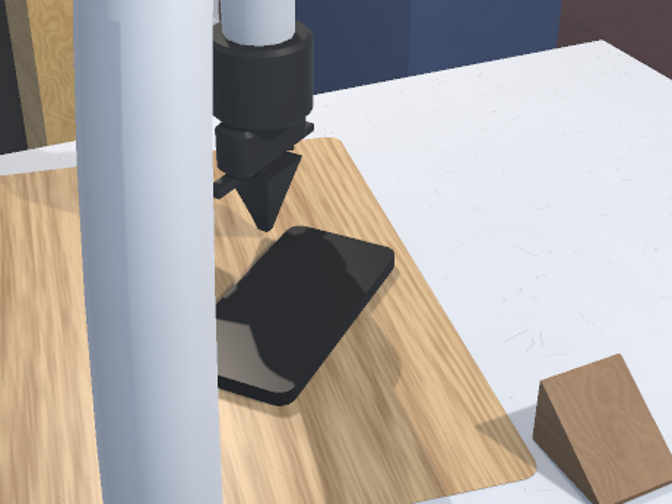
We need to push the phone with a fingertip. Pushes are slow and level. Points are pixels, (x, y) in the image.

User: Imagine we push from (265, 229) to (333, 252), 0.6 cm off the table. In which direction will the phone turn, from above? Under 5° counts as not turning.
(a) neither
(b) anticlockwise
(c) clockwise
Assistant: c

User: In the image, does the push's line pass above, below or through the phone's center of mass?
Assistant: Above it

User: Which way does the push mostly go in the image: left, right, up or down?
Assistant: right
